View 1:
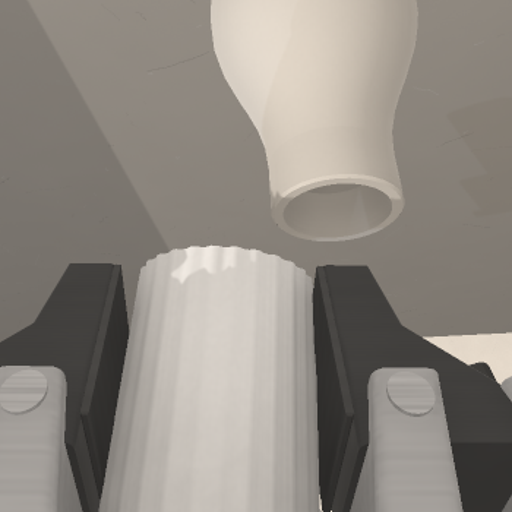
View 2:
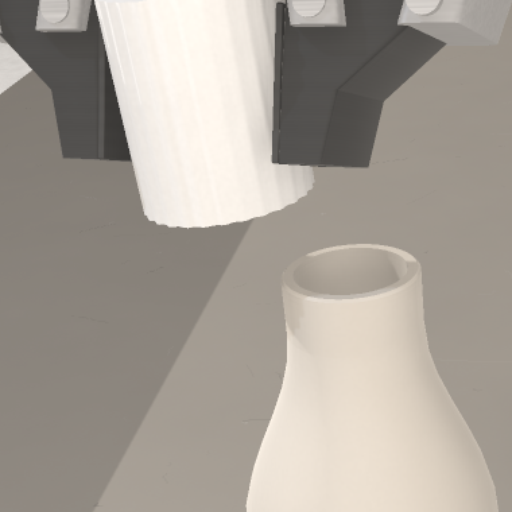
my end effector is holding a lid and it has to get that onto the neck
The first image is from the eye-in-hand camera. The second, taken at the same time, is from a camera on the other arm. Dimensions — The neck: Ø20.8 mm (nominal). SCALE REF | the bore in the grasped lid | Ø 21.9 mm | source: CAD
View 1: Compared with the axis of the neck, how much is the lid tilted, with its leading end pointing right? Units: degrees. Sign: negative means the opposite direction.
4
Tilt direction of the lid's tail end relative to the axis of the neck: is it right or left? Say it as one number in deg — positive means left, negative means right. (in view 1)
4
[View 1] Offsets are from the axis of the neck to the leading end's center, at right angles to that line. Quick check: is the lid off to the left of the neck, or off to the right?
It's off to the left.
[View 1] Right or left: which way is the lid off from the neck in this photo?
It's off to the left.
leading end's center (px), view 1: (226, 284)
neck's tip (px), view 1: (337, 212)
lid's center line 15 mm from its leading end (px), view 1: (218, 393)
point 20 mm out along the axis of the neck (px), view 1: (354, 340)
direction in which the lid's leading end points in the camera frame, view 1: [0.07, -0.80, 0.59]
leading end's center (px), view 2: (229, 195)
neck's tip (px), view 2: (350, 270)
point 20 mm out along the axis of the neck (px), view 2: (339, 139)
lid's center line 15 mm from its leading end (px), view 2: (209, 95)
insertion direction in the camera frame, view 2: [0.10, 0.87, 0.48]
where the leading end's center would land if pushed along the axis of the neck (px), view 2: (238, 267)
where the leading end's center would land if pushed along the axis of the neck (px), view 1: (226, 215)
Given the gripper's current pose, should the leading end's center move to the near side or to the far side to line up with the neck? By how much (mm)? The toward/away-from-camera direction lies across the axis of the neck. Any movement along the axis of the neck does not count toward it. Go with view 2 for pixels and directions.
near side, 5.8 mm
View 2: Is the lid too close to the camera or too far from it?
Too far
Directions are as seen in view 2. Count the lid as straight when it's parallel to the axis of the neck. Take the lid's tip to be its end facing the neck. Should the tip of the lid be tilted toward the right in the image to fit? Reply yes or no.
no
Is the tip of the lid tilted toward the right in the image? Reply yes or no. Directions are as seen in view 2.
yes
